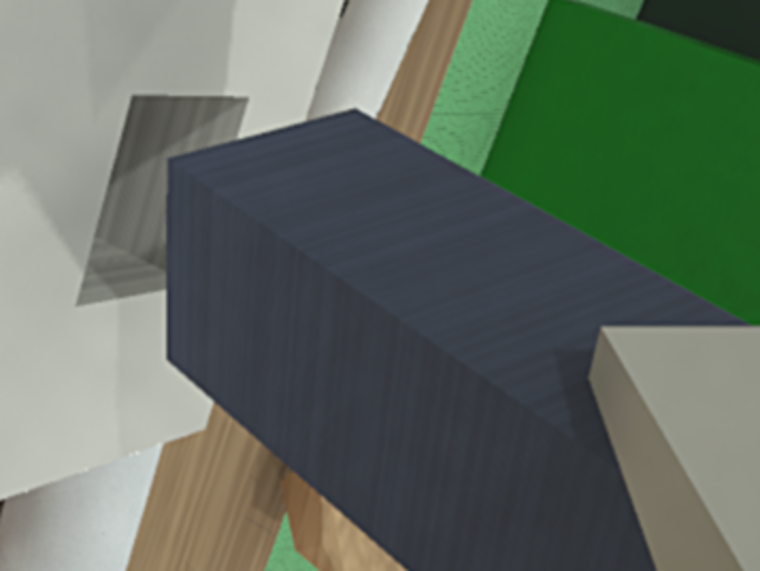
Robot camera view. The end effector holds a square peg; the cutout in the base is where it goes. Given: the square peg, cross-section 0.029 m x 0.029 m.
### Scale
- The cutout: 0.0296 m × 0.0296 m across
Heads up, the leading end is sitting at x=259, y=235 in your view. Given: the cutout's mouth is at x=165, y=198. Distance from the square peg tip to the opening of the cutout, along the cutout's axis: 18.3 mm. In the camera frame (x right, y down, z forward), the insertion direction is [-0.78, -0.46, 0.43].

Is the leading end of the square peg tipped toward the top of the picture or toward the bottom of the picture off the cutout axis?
up
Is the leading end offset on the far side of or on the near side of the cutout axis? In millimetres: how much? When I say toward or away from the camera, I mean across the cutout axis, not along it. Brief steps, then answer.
Leading end at x=259, y=235, cutout at x=165, y=198
Gap along the axis ≈ 18.3 mm
Pushed straight in, it lands at x=151, y=185
Its miss has a component of 18.3 px to the near side
Scale that way ≈ 3.69 px/mm
Offset = 18.3 / 3.69 = 5.0 mm
=> near side, 5.0 mm
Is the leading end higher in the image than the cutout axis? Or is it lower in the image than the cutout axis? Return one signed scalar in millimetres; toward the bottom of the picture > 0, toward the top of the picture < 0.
-0.9
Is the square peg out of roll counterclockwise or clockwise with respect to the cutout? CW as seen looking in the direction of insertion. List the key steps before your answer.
Across its leading end, its midline runs from x=254, y=329 to x=264, y=132
Matched to the cutout, that would run from x=225, y=334 to x=295, y=129
So it's rolled about 20° counterclockwise
=> counterclockwise
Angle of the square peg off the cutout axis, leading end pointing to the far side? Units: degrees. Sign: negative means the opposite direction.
19
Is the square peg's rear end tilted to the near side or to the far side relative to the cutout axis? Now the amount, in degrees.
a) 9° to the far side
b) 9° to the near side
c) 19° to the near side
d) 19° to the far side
c
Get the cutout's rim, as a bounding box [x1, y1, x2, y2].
[75, 94, 249, 306]
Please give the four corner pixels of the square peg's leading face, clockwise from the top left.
x=166, y=158, x=355, y=107, x=337, y=301, x=165, y=359
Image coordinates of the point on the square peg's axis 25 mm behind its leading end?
x=379, y=320
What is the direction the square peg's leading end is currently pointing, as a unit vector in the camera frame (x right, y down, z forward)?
[-0.53, -0.52, 0.67]
